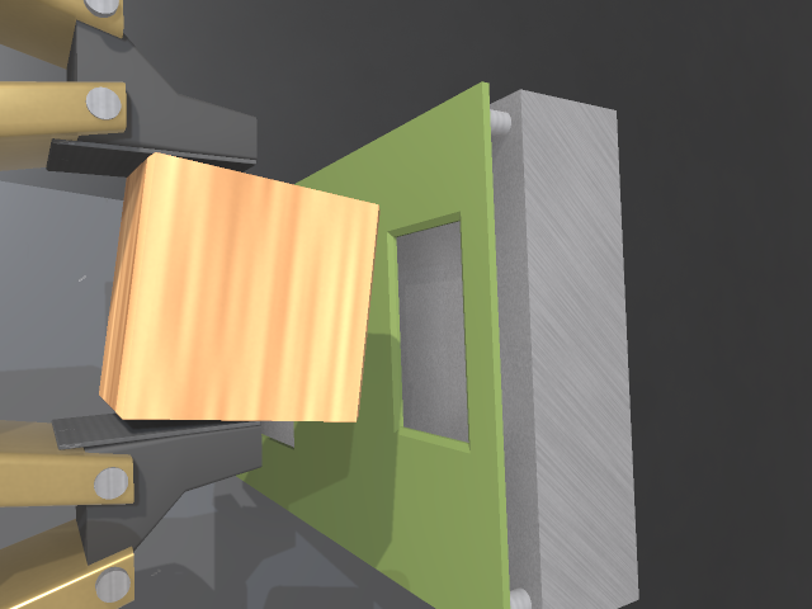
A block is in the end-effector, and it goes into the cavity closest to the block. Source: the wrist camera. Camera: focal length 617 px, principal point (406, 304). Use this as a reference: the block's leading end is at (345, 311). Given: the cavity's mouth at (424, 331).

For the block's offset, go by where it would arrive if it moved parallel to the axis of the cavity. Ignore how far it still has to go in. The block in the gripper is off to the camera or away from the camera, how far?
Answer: To the camera, 4 mm.

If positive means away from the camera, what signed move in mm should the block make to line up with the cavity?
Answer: +4 mm

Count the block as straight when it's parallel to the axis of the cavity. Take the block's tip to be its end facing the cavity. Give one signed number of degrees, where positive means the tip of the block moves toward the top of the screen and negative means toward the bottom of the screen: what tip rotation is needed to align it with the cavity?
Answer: 8

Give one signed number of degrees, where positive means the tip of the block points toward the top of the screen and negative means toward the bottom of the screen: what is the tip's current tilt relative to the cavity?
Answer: -8
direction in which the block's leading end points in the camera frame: [0.83, 0.11, 0.54]
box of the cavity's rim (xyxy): [390, 219, 465, 444]
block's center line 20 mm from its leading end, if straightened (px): (248, 314)
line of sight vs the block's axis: 63°
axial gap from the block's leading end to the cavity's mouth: 21 mm

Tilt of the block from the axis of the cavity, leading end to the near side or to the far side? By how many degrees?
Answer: 2° to the far side

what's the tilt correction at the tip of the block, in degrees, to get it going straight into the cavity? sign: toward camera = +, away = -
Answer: +2°

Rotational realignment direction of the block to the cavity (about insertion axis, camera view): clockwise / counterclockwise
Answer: counterclockwise
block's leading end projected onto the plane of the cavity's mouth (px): (432, 309)

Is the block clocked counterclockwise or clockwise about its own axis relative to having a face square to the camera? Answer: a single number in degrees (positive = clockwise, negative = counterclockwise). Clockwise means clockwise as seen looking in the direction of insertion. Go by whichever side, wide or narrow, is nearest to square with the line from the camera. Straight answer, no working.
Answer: -2
